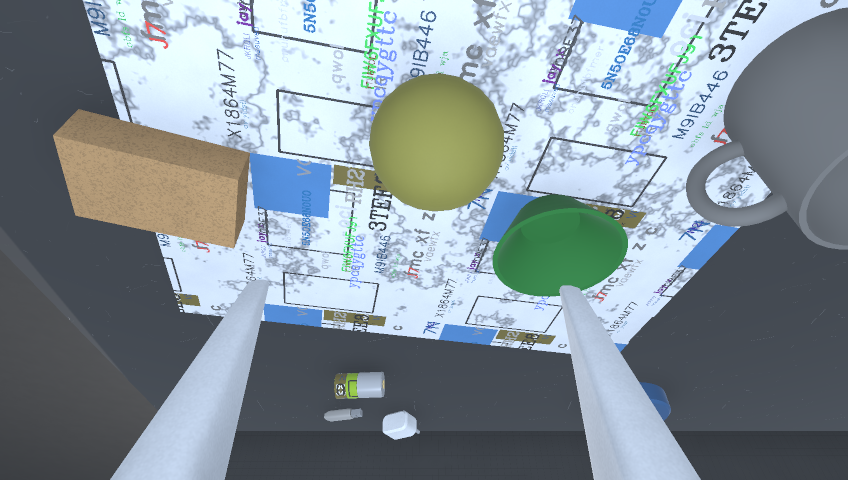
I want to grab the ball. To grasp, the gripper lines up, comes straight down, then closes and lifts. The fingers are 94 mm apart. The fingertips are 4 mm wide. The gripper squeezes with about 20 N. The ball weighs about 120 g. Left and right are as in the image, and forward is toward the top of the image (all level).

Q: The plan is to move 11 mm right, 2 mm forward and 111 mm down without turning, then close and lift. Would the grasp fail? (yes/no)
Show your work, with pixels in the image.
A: Open fingertips: [344, 99] and [538, 104]
Their height above the table: 42 mm
Way in: clear.
The fingers overlap it by 18 mm from their tips.
They meet a corner or a slope.
That's too steep for friction to hold.
Answer: yes
